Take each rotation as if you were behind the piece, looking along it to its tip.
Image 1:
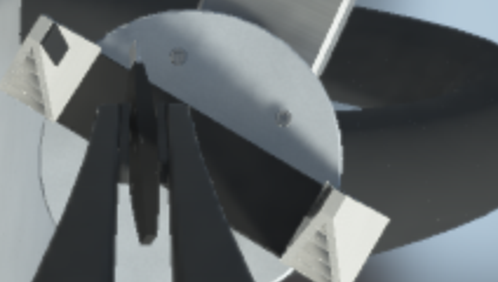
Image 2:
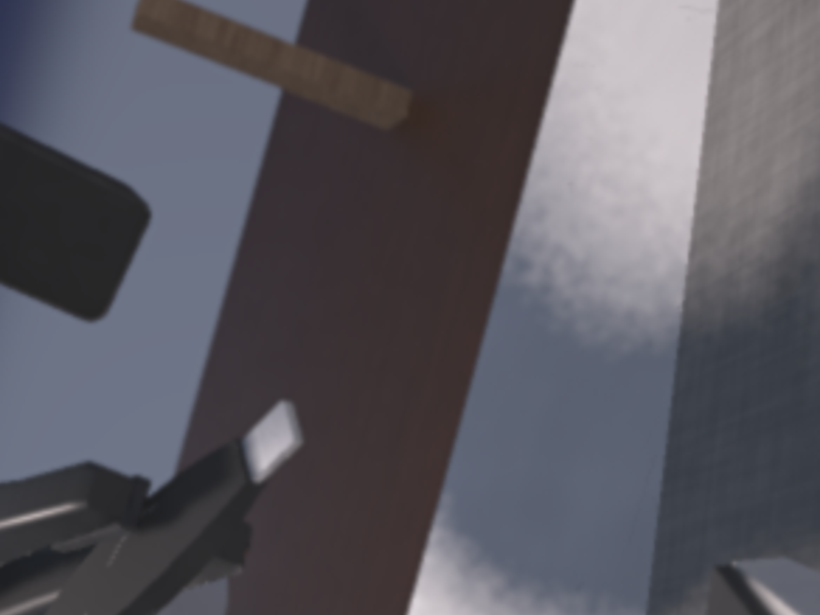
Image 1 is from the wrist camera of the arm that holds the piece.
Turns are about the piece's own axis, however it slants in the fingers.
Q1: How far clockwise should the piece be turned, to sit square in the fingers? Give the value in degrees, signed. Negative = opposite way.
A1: -18
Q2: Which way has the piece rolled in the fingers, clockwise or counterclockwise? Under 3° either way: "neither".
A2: clockwise
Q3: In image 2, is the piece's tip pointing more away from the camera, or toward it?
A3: toward
